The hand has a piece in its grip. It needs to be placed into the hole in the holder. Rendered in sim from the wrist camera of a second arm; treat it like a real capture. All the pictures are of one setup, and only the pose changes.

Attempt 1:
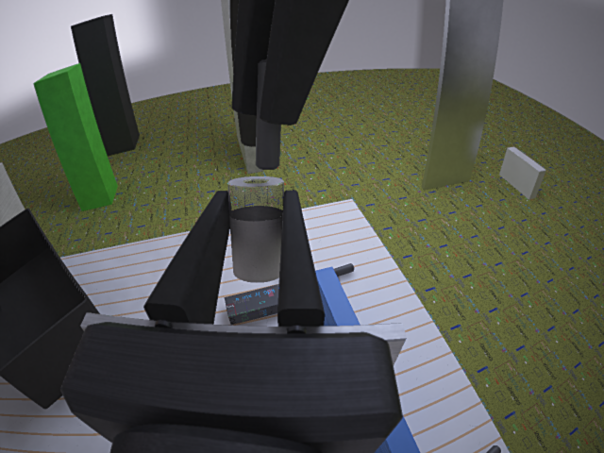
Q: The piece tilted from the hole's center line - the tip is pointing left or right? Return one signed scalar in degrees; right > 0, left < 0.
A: -2
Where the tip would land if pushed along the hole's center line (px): (267, 183)
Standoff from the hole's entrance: 6.6 mm

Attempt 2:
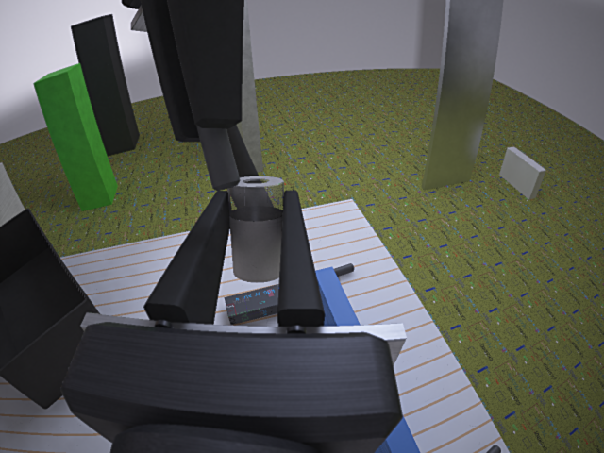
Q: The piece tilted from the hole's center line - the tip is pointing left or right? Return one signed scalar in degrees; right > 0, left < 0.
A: 13
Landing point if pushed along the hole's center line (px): (227, 197)
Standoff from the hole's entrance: 3.6 mm

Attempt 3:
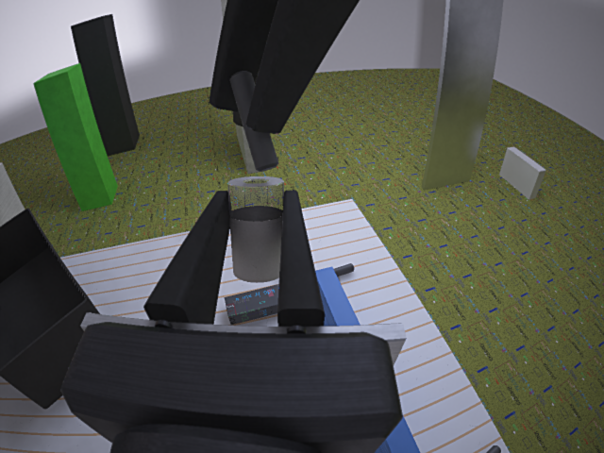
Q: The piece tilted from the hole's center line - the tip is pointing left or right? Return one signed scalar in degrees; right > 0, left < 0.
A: 15
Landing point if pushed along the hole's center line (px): (268, 183)
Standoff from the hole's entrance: 6.0 mm

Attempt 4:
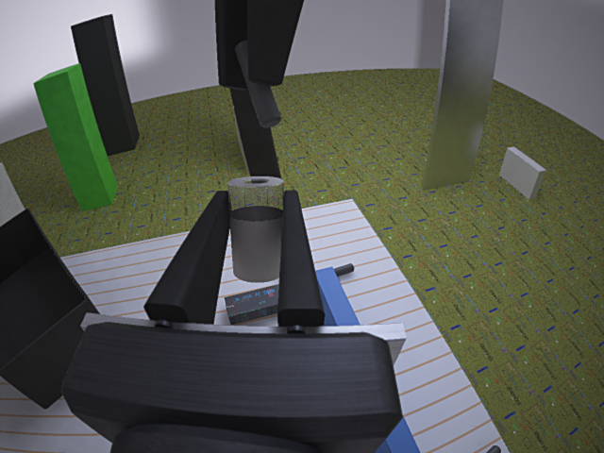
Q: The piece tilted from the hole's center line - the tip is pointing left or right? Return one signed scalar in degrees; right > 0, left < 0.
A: 17
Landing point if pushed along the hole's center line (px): (272, 178)
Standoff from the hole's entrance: 24.3 mm

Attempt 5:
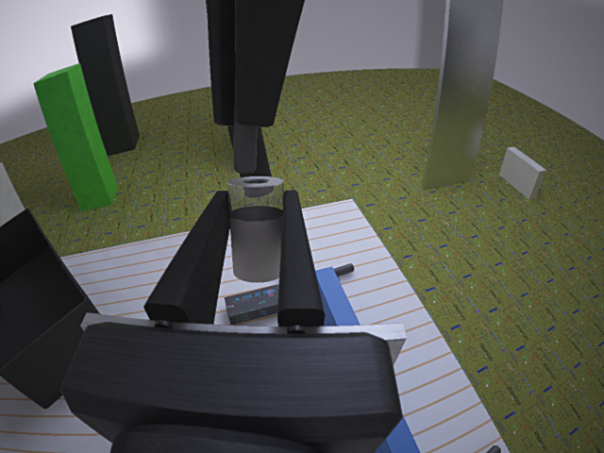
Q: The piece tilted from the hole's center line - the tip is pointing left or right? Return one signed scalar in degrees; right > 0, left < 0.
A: -2
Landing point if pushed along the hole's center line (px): (245, 180)
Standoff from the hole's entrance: 3.8 mm

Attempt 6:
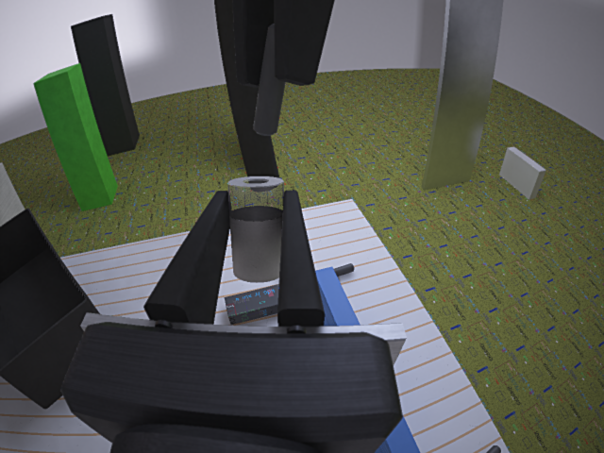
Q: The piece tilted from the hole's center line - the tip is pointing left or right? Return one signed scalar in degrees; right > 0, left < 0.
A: -8
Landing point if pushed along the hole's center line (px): (265, 183)
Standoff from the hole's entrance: 21.3 mm

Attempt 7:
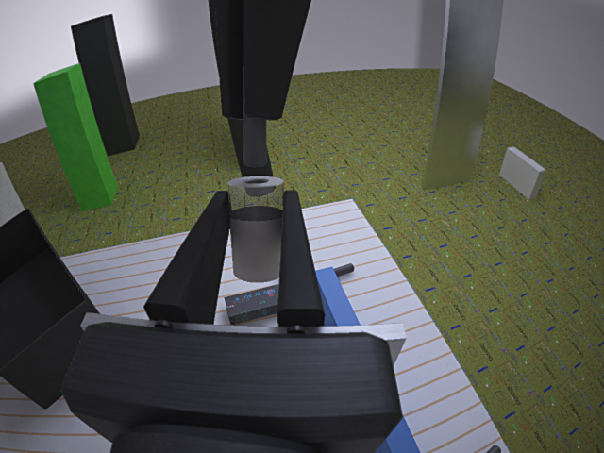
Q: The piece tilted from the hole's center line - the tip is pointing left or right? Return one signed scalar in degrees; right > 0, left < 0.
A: 0
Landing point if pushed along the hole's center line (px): (255, 181)
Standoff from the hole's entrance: 6.6 mm

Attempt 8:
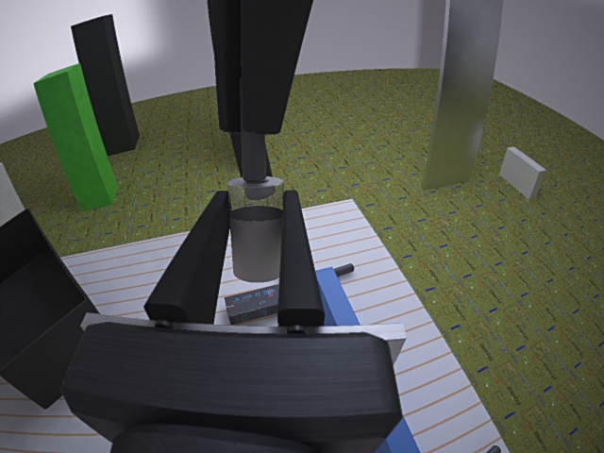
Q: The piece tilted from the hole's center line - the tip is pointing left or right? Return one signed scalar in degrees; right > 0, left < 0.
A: 1
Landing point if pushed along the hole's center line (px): (254, 182)
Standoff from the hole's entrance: 0.8 mm
